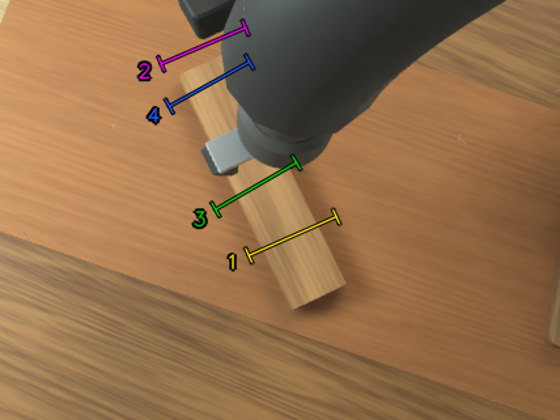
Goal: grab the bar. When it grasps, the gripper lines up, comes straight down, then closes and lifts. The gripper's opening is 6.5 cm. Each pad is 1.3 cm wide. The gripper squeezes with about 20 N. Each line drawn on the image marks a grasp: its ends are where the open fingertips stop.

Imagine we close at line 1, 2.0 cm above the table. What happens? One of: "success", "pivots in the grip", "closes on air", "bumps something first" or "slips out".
closes on air
